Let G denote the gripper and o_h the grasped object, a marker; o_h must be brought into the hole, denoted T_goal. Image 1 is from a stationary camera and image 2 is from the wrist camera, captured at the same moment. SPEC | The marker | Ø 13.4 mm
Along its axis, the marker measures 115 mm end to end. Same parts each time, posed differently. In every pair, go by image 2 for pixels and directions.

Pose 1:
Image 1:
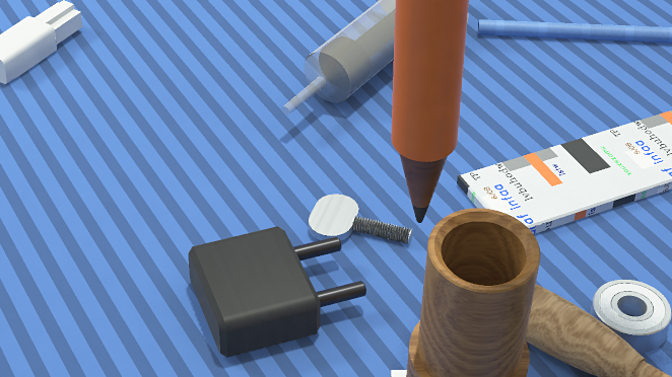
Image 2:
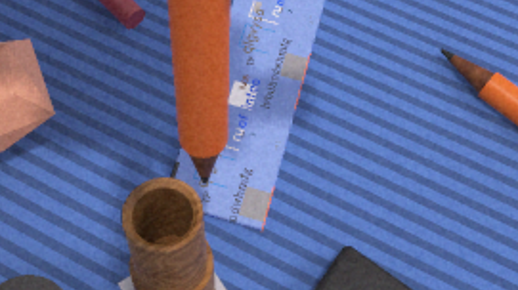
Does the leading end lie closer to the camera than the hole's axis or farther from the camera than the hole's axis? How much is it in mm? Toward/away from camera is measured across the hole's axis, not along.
4 mm farther

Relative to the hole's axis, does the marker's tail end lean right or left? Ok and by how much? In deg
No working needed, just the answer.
1 deg right

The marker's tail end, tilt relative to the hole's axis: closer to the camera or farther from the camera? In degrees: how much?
1 deg farther

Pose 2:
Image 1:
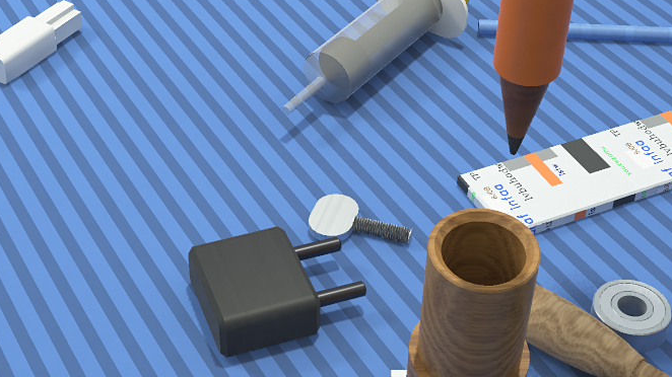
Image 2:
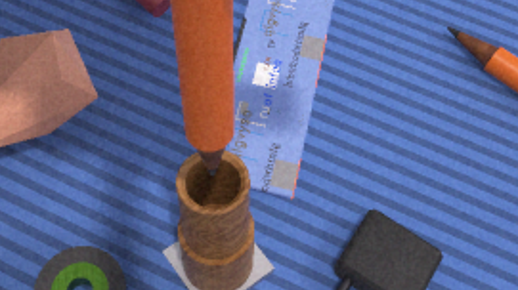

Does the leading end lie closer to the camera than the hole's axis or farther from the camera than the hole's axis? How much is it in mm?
9 mm closer

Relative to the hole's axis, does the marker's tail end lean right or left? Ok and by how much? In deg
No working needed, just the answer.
0 deg

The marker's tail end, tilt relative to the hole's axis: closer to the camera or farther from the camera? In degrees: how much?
0 deg

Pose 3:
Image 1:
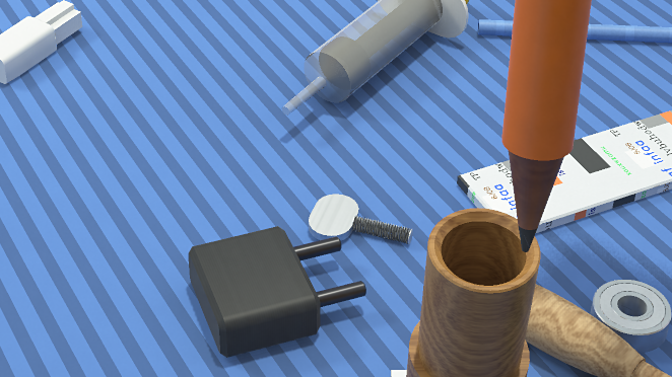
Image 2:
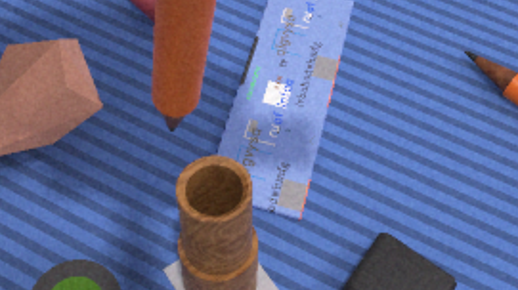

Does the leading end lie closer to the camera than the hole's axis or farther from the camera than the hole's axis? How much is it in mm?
11 mm farther

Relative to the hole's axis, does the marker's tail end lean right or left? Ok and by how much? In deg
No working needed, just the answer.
6 deg right

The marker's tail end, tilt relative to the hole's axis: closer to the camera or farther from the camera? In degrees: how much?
13 deg closer

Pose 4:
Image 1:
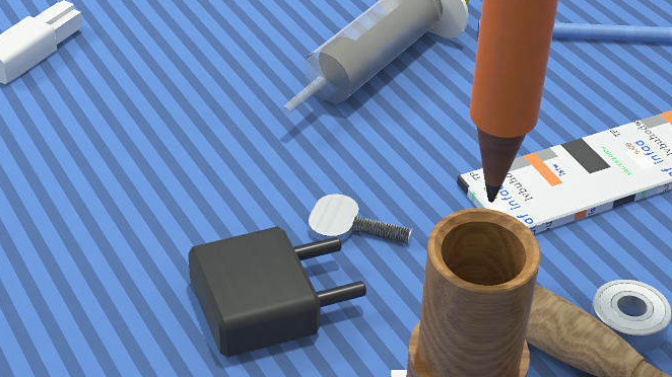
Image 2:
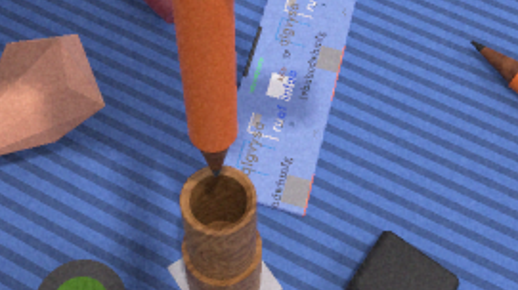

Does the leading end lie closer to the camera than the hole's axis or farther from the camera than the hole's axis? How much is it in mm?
0 mm

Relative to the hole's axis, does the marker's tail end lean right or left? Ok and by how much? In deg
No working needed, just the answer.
0 deg

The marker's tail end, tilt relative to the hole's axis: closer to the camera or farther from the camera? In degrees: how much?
0 deg
